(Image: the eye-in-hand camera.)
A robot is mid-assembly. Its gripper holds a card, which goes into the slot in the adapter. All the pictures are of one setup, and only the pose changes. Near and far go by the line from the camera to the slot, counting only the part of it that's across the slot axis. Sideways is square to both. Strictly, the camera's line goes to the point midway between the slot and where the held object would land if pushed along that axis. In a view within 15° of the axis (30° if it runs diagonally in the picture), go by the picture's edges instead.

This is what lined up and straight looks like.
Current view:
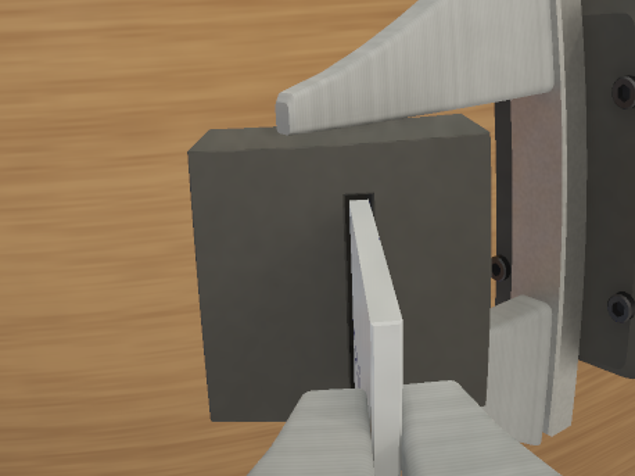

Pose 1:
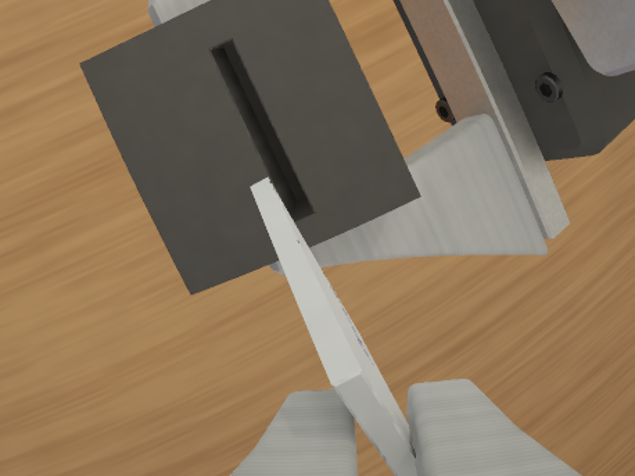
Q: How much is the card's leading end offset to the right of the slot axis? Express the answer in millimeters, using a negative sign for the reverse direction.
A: +6.2

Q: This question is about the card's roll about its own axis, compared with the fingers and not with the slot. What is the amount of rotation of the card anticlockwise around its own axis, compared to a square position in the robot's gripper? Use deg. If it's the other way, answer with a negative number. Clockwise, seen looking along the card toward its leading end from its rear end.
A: +22.6

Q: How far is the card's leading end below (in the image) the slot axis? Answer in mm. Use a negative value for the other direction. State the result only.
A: +12.7

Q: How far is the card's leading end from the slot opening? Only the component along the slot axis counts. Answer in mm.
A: Hard to tell when looking along the axis: roughly 5 to 16 mm. A side view would help.

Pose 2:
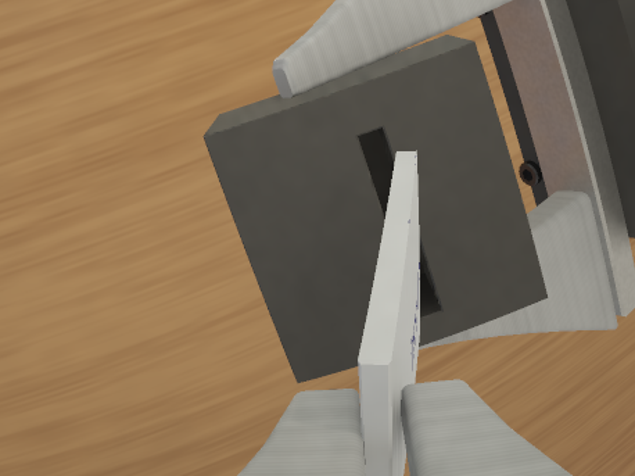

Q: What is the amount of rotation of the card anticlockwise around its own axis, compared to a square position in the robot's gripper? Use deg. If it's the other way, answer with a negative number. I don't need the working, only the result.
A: +2.0

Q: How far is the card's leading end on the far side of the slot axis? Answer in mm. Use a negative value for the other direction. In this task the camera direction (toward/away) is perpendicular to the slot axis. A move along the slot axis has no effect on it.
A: +0.2
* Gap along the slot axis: 6.3 mm

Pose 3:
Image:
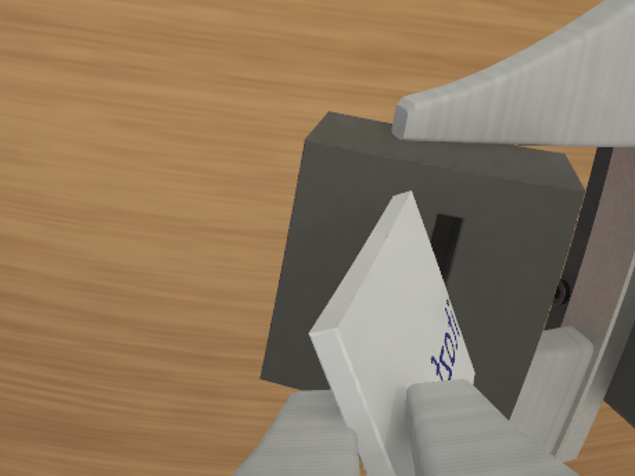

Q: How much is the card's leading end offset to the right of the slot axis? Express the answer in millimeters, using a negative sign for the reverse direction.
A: +1.0

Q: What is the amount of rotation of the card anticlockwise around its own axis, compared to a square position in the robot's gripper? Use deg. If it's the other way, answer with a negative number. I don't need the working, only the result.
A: +17.9

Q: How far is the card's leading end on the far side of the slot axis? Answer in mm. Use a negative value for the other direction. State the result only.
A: -5.5
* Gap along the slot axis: 5.1 mm

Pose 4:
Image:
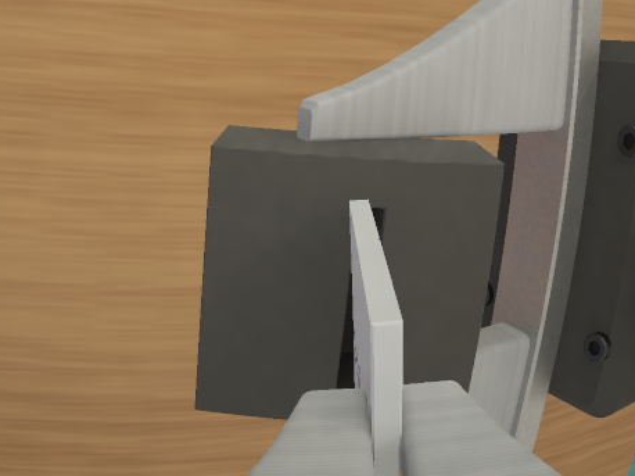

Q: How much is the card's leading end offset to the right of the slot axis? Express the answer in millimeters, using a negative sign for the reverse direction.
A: +0.4

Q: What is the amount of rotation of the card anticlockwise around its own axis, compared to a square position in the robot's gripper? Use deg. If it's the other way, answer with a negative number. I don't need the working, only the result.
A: 0.0

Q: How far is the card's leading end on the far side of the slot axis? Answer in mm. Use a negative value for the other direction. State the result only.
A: -2.0
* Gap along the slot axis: 2.1 mm

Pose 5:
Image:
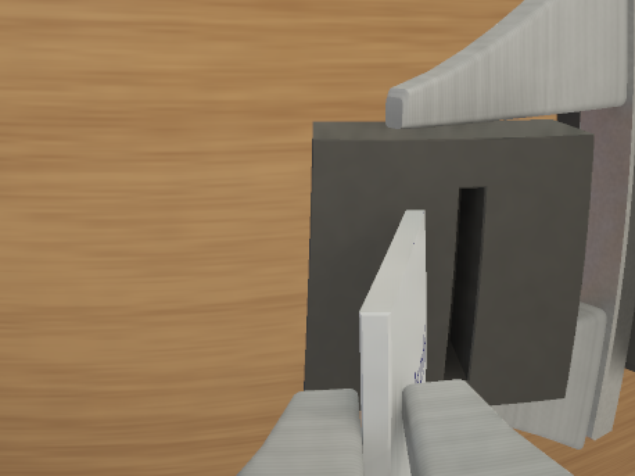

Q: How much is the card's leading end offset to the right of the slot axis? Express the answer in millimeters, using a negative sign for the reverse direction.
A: -6.0

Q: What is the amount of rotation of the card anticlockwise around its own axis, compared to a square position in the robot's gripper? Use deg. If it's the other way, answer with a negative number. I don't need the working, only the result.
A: -0.3
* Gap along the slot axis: 3.1 mm

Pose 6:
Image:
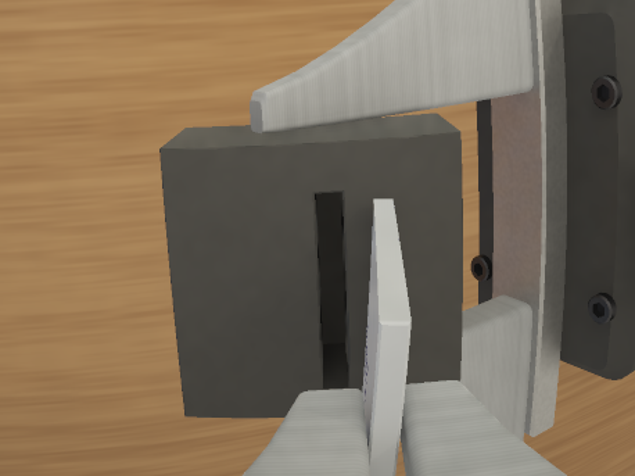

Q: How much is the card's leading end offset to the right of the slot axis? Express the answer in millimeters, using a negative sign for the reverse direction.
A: +5.0

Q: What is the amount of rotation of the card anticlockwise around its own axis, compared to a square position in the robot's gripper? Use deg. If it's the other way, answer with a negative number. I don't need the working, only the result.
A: -4.2

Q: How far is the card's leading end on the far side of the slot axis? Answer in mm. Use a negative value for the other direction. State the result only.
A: +0.8
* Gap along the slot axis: 0.6 mm

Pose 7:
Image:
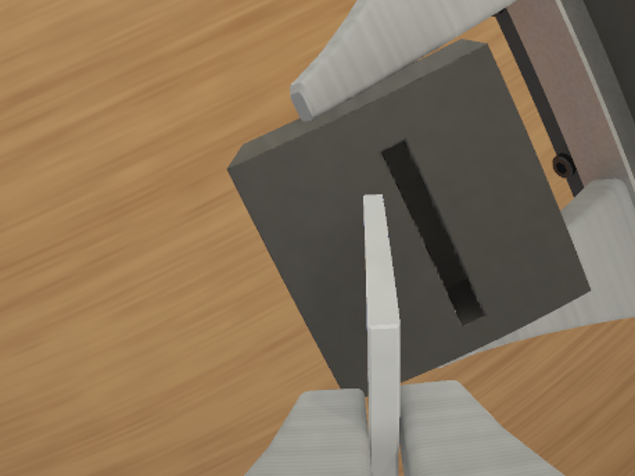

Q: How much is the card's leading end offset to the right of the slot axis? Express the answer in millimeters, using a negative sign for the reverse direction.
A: -8.4

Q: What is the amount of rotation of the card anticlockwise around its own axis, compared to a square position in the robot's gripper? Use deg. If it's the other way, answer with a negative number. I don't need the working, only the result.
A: 0.0

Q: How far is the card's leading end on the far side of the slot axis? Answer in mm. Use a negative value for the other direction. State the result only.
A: +2.6
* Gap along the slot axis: 4.5 mm
